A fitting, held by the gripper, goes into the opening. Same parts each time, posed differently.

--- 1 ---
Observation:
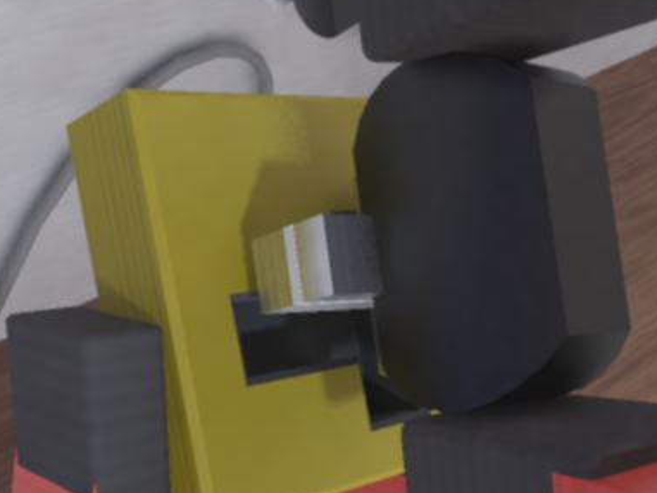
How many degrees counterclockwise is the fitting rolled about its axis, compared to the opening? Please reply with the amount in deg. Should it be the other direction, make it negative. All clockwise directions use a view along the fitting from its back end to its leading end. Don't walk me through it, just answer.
-4
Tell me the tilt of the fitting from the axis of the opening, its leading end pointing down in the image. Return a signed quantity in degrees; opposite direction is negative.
1
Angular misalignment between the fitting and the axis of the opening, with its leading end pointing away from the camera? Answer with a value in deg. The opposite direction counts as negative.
0
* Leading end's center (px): (340, 276)
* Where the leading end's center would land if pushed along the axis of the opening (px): (324, 280)
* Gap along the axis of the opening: 3.1 mm

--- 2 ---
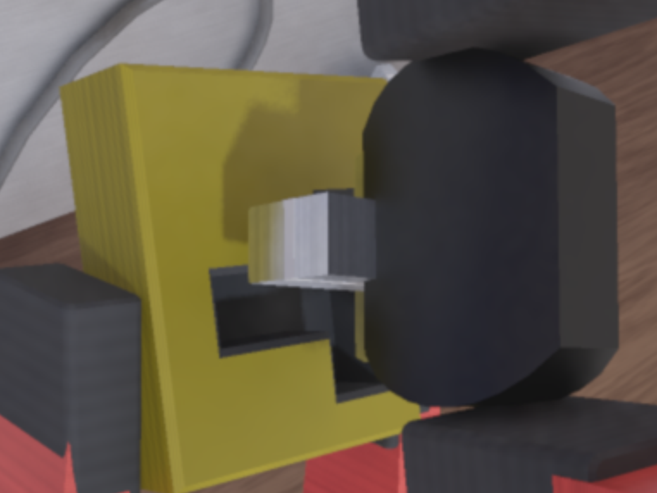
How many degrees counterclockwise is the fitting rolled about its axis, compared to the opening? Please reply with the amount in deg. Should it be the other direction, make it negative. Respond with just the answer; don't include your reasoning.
-9
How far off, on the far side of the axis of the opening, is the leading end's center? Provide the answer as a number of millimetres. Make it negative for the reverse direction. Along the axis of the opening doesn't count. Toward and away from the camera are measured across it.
-2.4
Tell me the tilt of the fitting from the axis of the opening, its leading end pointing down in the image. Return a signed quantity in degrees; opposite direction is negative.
1
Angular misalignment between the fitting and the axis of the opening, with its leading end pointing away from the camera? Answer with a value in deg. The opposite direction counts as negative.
-2
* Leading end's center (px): (330, 255)
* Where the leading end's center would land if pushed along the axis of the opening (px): (288, 259)
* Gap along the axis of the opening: 8.4 mm
